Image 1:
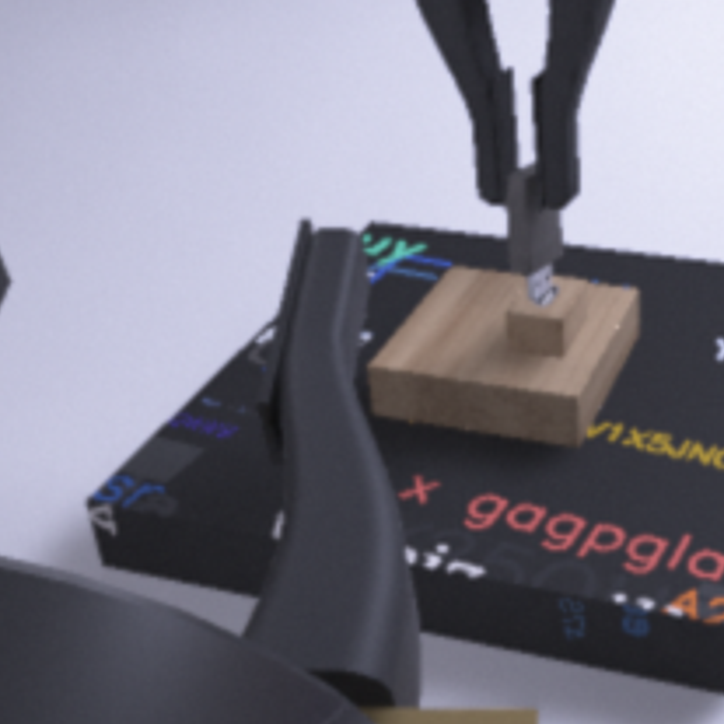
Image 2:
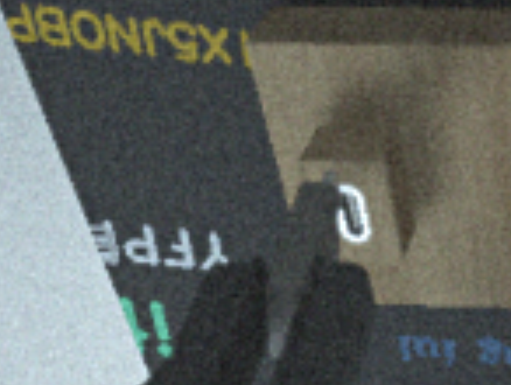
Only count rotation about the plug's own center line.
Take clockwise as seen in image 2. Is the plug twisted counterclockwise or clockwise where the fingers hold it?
Clockwise

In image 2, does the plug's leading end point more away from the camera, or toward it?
Away

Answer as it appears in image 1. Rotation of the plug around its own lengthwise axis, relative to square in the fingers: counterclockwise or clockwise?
Clockwise

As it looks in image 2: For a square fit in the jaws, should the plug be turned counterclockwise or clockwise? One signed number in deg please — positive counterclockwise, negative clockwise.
12
